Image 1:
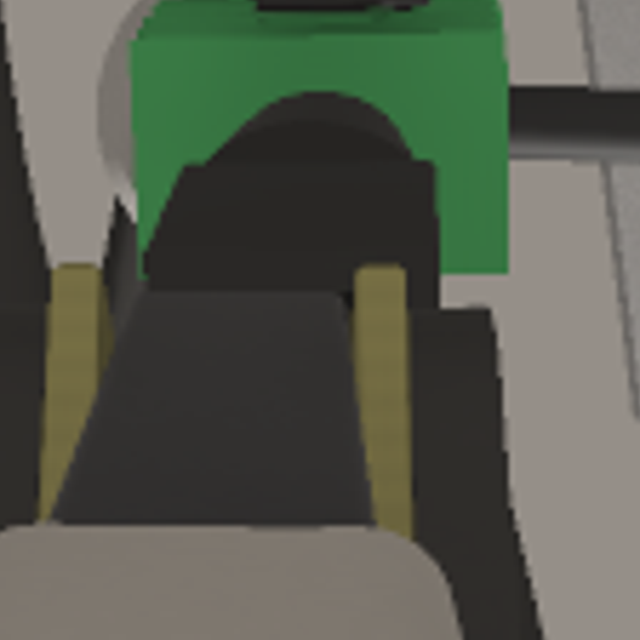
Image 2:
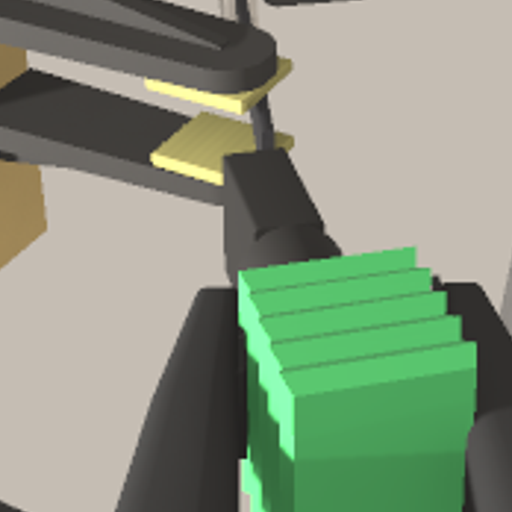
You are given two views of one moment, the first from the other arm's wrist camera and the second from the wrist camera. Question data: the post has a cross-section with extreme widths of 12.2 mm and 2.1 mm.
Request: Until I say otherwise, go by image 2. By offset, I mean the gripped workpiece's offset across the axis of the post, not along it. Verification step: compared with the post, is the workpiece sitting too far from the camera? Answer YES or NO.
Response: NO

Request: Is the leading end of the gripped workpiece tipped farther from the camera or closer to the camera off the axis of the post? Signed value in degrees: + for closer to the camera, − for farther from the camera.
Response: -3

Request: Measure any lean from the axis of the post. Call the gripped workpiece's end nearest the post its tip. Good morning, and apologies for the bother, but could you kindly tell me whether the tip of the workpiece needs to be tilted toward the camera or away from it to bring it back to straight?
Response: Toward

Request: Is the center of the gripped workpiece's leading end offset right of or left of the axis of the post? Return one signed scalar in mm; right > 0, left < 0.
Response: -3

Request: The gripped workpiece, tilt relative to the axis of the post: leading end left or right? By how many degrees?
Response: 8 degrees left

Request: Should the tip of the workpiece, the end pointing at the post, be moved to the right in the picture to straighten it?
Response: Yes

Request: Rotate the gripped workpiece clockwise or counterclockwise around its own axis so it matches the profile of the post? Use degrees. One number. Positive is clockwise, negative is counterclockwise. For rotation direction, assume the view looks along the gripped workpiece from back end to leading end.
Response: -2
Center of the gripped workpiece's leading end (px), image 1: (292, 313)
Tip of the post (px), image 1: (237, 309)
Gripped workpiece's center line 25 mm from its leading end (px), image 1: (311, 206)
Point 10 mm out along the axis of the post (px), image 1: (241, 276)
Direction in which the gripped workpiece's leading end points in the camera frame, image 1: [-0.06, 0.10, -0.99]
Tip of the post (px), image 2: (269, 162)
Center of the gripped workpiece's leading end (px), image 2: (254, 209)
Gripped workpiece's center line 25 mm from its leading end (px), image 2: (298, 306)
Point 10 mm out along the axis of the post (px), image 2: (276, 198)
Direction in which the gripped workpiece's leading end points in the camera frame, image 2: [-0.24, -0.40, 0.89]
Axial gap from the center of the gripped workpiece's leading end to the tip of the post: 17 mm
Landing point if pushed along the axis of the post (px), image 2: (243, 147)
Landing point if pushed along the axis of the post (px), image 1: (293, 374)

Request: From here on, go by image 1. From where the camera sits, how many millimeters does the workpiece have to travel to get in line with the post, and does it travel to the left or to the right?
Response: 3 mm, to the left

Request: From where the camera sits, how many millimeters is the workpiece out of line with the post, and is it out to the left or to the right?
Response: 3 mm, to the right
